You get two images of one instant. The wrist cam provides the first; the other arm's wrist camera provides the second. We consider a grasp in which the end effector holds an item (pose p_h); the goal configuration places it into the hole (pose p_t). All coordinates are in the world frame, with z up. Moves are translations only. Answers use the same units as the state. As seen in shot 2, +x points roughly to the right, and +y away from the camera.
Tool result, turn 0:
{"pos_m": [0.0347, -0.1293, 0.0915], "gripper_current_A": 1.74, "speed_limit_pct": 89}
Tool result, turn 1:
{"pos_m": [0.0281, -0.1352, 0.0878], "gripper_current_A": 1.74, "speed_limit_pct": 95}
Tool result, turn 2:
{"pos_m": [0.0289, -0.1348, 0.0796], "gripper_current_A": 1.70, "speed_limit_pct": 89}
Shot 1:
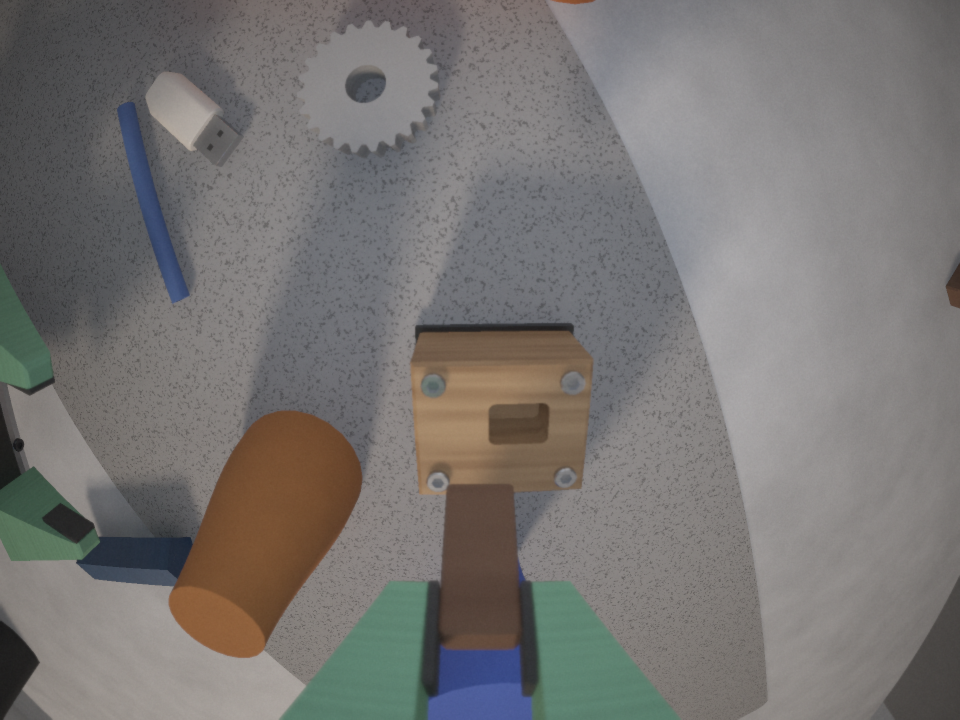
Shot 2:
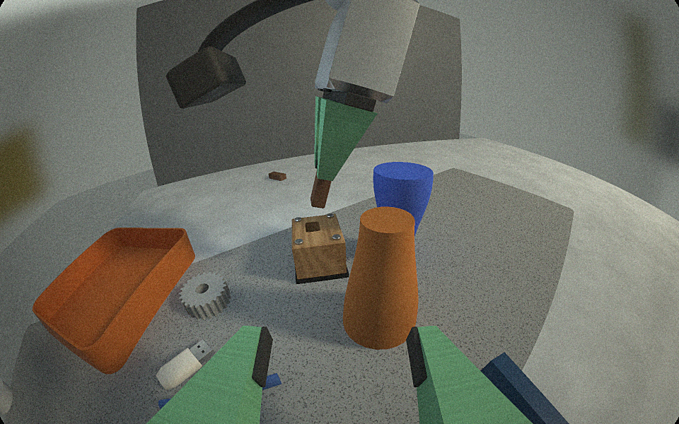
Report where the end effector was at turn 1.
[0.0281, -0.1352, 0.0878]

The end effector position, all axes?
[0.0289, -0.1348, 0.0796]

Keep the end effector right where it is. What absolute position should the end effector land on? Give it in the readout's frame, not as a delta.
[0.0289, -0.1348, 0.0796]
